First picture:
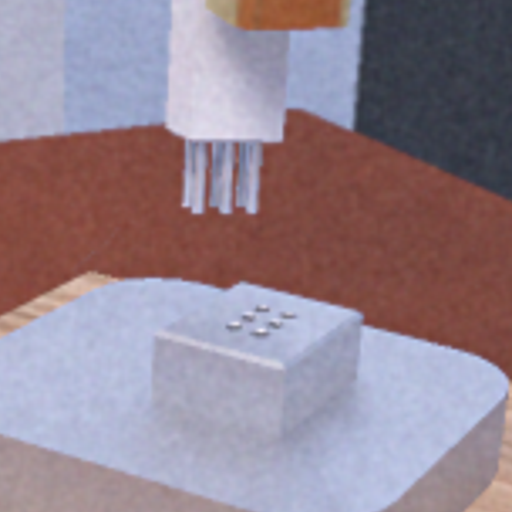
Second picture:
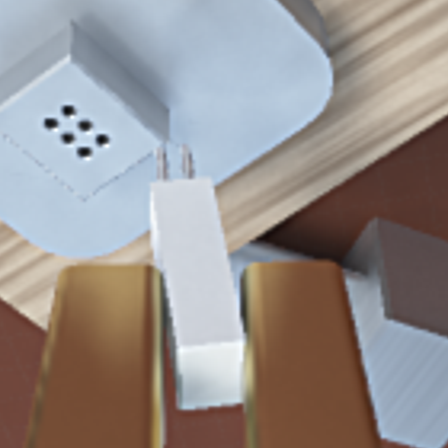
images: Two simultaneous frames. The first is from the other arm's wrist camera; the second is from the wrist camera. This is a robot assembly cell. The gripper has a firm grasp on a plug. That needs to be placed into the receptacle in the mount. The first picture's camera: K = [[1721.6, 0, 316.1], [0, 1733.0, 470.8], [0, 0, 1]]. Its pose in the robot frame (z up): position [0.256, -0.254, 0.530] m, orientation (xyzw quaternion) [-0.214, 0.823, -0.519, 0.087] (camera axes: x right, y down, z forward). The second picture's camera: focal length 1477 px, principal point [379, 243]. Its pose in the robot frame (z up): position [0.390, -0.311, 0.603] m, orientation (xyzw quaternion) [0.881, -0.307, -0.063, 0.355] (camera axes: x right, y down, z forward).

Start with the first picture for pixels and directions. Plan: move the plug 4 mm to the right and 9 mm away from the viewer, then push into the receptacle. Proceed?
Not yet. That move goes the wrong way. Swing the plug's back end 7° toward the viewer, pivoting on its tip. Roll it 40° anticlockwise, as seen from its back end. Shift the plug 4 mm to the right and 9 mm toward the viewer. Then guide it straight in.
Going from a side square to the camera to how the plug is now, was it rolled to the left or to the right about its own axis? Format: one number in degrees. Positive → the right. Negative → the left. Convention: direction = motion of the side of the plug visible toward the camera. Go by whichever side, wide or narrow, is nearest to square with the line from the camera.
+22
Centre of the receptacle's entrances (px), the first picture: [261, 320]
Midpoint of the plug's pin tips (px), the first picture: [219, 209]
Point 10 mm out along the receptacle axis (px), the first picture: [268, 209]
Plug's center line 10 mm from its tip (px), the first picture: [226, 94]
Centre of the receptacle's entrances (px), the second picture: [77, 132]
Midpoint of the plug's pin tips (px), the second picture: [173, 167]
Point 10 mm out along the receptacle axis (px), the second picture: [72, 192]
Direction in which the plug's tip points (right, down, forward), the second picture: [-0.22, -0.69, 0.69]
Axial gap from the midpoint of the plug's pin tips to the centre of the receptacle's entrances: 7 mm
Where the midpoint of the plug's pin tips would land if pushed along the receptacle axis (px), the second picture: [172, 128]
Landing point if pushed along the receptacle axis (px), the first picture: [215, 280]
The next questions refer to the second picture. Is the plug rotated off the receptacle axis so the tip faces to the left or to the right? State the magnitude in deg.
Left, 7°
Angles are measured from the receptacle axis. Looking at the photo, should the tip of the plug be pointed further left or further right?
It should be pointed further right.
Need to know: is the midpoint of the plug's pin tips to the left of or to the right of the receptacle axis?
Right
